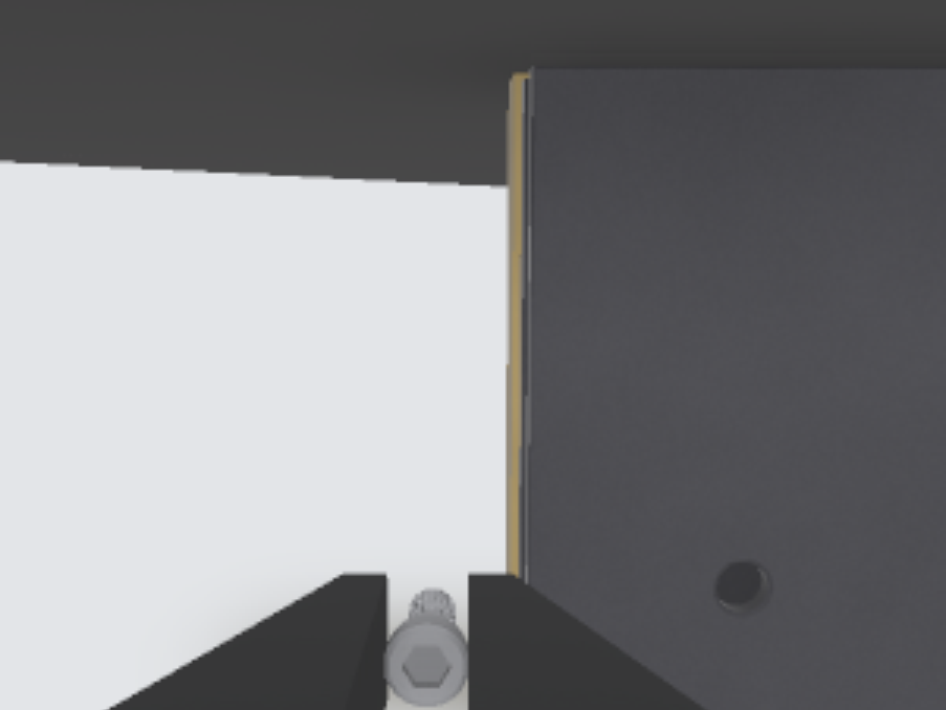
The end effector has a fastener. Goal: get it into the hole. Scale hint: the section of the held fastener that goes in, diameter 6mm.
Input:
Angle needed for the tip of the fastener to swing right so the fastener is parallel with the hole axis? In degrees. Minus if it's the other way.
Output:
-1.4
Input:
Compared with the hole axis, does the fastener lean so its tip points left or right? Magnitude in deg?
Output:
right, 1.4 degrees
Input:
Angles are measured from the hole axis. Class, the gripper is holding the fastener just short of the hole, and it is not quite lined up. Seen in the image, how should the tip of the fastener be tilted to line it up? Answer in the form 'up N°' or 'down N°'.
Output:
up 2.0°
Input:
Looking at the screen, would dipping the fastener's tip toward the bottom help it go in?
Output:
No
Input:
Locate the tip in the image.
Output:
(432, 610)
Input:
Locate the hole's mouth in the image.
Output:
(743, 588)
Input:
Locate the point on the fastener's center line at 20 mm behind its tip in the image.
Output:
(428, 645)
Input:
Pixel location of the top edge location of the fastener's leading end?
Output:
(432, 587)
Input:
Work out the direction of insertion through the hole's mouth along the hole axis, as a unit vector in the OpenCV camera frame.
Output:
[-0.02, -0.23, 0.97]
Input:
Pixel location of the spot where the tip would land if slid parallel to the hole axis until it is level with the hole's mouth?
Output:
(432, 590)
